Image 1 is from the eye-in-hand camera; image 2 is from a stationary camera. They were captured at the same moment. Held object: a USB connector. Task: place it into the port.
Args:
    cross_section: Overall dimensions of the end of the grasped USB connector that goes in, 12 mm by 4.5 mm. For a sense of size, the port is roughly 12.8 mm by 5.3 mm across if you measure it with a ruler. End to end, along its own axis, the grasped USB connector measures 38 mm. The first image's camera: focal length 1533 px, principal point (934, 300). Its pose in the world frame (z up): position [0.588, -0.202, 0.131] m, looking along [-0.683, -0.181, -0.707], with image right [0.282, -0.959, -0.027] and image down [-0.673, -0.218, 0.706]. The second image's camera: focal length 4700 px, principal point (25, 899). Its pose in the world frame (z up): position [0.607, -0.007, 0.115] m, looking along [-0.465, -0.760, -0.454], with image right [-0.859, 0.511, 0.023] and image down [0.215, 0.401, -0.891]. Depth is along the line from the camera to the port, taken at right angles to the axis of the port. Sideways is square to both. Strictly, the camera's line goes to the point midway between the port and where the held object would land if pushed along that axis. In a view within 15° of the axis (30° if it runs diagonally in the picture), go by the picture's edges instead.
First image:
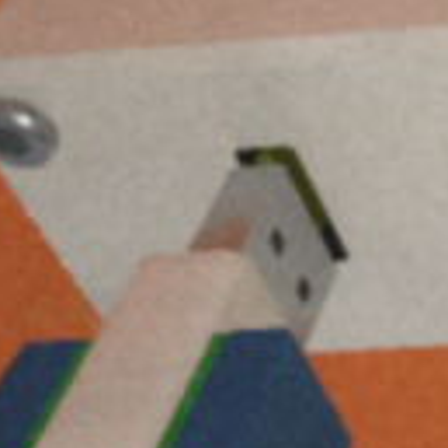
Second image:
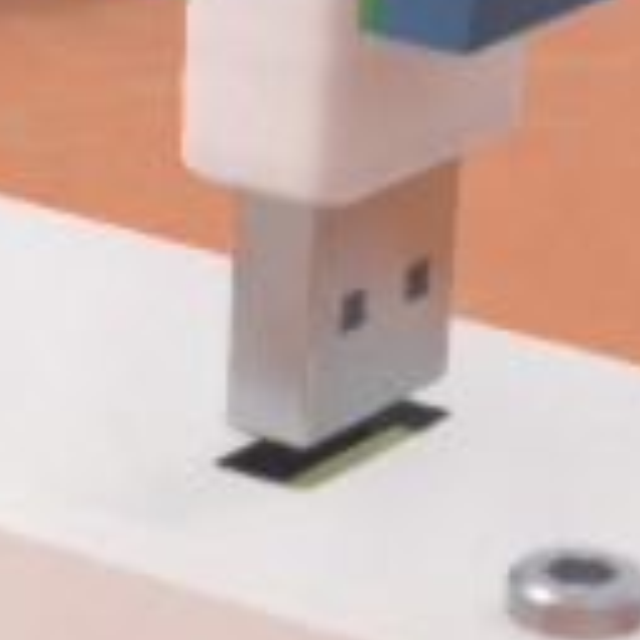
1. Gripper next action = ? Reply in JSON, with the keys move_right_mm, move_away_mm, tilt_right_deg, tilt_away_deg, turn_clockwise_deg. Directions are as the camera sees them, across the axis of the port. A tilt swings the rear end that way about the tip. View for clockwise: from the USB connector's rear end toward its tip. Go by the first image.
{"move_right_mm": 0.0, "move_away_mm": 0.0, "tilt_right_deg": 0, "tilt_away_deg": 0, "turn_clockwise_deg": 0}
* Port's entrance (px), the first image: (293, 206)
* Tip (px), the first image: (287, 220)
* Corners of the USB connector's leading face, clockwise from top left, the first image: (230, 166), (283, 162), (340, 271), (290, 274)
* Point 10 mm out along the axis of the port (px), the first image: (252, 291)
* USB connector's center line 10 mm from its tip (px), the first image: (245, 306)
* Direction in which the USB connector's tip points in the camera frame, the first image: [0.03, -0.71, 0.71]
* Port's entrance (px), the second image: (335, 438)
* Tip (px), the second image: (336, 403)
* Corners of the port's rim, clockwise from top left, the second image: (207, 464), (363, 386), (458, 412), (305, 493)
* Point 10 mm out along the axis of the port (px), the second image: (346, 228)
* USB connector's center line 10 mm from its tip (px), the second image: (348, 192)
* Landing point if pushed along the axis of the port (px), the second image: (335, 438)
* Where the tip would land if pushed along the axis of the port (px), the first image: (293, 206)
